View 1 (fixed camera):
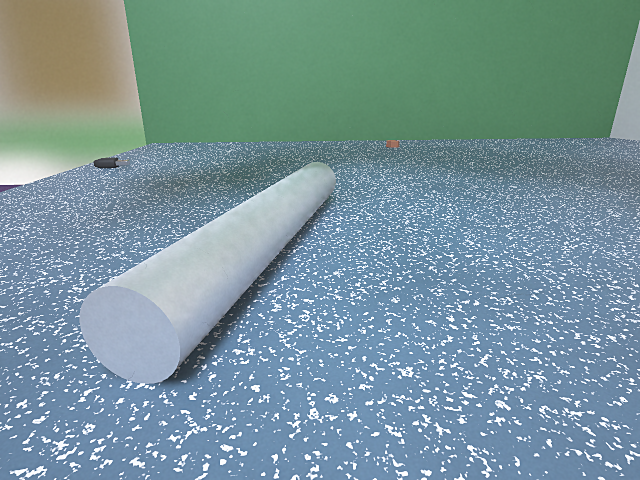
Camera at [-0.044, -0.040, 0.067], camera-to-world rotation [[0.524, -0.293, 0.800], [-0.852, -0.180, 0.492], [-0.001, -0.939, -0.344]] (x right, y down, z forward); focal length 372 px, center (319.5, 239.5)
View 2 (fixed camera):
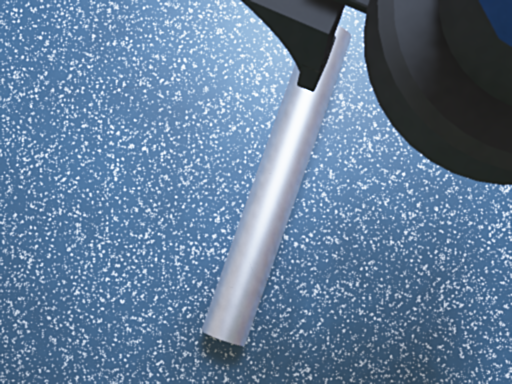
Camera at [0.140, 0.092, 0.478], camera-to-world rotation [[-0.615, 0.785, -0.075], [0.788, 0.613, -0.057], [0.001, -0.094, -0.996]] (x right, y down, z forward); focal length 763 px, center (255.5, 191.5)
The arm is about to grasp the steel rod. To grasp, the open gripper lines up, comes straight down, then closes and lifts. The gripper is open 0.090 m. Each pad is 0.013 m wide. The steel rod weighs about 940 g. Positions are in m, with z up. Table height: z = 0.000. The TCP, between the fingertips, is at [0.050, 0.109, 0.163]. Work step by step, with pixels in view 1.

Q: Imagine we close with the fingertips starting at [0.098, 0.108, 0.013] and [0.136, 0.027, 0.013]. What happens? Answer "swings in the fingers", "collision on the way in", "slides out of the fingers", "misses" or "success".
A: Open fingertips: [225, 208] and [390, 213]
Their height above the table: 0.013 m
Way in: clear.
The fingers overlap it by 0.015 m from their tips.
Width at the pads: 0.029 m
Once gripped, the pads press on it about 10° from head-on.
Weight: about 940 g
Center of mass: [270, 219], 0.021 m horizontally from the middle of where it's gripped
That's more twist than the pads can resist.
Answer: swings in the fingers
